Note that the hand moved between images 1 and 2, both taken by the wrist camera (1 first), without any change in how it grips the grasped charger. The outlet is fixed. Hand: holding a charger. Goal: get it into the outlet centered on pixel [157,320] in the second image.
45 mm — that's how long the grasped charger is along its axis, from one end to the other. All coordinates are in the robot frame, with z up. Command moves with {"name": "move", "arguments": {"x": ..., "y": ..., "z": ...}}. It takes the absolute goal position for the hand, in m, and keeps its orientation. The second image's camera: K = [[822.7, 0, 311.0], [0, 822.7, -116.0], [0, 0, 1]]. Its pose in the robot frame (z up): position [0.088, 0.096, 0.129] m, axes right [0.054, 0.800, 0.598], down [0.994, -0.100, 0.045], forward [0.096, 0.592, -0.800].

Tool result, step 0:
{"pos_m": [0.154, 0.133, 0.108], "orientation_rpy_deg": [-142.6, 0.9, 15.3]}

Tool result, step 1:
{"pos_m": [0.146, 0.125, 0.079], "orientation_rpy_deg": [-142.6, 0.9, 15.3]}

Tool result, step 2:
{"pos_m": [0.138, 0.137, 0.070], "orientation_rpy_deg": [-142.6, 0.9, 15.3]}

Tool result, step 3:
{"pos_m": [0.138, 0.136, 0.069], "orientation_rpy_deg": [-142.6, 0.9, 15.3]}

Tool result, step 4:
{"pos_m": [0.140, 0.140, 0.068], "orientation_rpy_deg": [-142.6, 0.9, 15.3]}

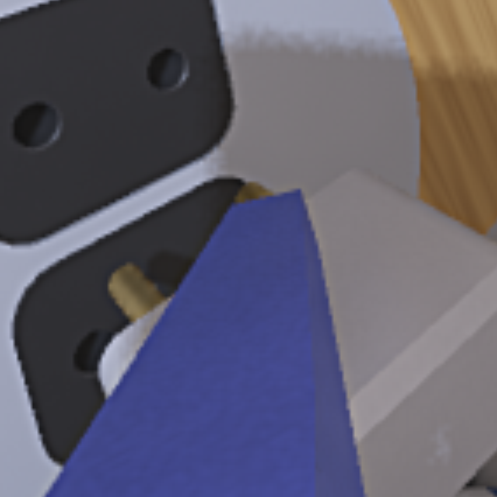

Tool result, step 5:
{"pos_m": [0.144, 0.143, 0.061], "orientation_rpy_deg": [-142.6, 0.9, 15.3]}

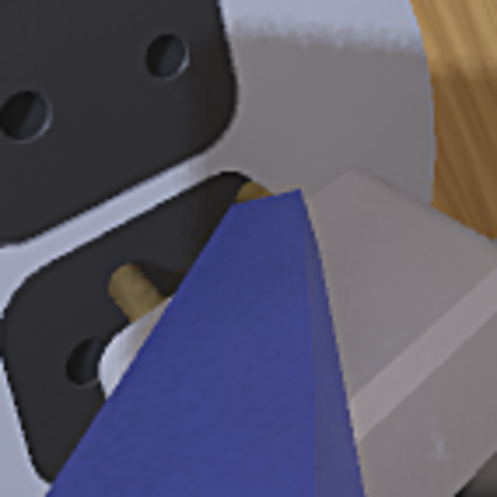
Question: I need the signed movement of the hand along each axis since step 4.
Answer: [0.004, 0.003, -0.007]
